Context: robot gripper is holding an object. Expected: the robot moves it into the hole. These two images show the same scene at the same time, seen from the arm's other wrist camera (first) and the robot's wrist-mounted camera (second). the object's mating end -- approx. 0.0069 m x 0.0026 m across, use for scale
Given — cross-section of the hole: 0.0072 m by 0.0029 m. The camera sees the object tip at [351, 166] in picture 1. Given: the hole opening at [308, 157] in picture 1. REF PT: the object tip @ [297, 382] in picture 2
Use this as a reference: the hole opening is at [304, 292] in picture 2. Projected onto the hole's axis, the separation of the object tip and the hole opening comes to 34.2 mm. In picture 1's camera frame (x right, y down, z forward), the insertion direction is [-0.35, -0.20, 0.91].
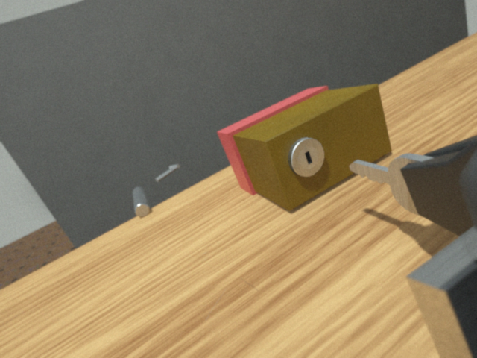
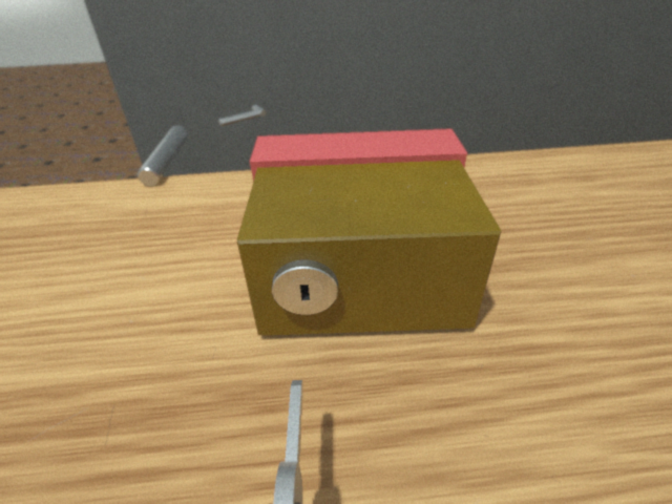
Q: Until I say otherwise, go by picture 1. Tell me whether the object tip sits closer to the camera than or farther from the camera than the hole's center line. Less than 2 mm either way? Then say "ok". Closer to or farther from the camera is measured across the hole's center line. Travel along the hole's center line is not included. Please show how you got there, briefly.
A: Picture 1: tip at [351, 166], hole at [308, 157]
Picture 2: tip at [297, 382], hole at [304, 292]
Let g be the gap along the axis, d the offset away from picture 1's camera, and s the offset downward in picture 1
s ≈ -0.5 mm
In picture 1 it looks 19.1 mm out along the axis: 0.58 g + 0.81 d = 19.1
In picture 2 it looks -0.6 mm across the axis (right is positive): 0.87 d - 0.5 s = -0.6
Solving: g = 34.3 mm, d = -1.0 mm
So: ok

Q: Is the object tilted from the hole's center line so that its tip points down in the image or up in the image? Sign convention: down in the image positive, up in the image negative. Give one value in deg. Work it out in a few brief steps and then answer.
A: Tip at [351, 166]
20 mm back along its center line: [389, 177]
If it were straight, that would be at [389, 174]
The difference has a component of 2.8 px down in the image
At about 2.65 px/mm, that's 2.8 / 2.65 = 1.1 mm
Its tail end leans asin(1.1 / 20) = 3° that way, so its tip points up in the image
So: -3
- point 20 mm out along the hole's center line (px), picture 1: [332, 163]
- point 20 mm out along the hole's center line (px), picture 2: [302, 340]
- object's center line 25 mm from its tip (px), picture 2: [291, 488]
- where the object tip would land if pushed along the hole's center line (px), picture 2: [303, 290]
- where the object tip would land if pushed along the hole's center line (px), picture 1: [307, 156]
